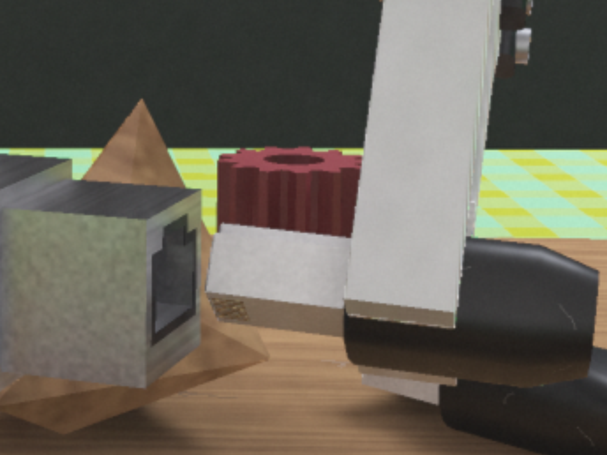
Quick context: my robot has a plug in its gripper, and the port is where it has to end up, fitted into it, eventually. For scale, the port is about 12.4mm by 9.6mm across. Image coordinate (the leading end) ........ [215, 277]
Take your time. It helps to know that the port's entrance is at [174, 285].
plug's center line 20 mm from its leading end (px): [400, 300]
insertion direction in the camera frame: [-0.92, -0.06, 0.38]
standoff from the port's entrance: 2.0 mm
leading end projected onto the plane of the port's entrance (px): [197, 276]
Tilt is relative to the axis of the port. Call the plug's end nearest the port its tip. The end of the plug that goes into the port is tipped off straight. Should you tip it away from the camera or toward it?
away
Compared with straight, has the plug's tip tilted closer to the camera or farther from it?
Closer to the camera.
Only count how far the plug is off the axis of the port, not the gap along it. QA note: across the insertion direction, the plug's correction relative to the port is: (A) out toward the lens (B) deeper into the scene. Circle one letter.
A
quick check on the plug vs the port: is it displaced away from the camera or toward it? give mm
away from the camera, 7.8 mm
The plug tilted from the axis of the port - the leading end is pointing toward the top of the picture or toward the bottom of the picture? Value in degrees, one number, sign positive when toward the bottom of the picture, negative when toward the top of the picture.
-2
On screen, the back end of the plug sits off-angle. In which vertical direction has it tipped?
Down
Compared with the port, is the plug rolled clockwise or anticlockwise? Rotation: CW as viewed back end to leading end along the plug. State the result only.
clockwise
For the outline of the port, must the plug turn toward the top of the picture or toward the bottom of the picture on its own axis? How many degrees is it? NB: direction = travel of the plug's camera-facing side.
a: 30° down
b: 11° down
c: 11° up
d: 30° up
a
